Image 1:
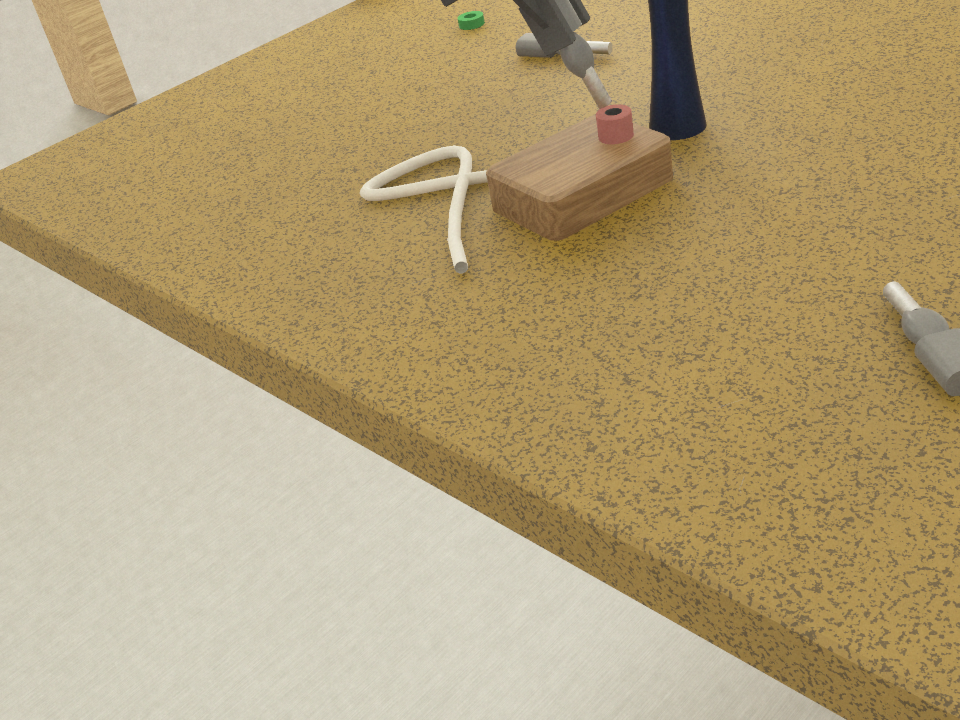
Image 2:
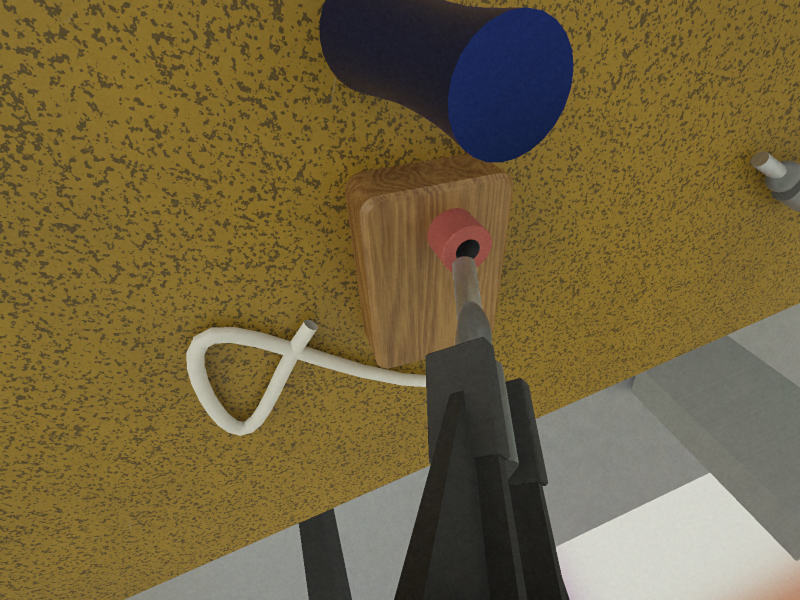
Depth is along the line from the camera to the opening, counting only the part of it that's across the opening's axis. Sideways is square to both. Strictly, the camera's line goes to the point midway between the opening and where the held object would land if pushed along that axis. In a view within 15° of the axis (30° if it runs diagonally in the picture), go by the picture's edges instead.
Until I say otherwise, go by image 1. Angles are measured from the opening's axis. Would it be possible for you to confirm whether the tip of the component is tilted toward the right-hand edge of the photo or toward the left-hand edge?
It is tilted toward the right-hand edge.
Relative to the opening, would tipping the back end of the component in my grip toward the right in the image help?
Yes
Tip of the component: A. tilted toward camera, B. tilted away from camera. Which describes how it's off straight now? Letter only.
A
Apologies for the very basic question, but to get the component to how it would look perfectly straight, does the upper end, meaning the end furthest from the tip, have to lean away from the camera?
No
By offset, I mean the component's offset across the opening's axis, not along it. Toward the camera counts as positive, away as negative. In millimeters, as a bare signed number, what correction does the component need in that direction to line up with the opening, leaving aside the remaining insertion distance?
1.2
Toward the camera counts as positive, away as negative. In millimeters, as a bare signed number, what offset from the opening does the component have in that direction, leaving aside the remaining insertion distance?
-1.2
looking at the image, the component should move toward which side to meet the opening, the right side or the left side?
the right side
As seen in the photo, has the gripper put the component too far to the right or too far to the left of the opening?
It has put it too far to the left.
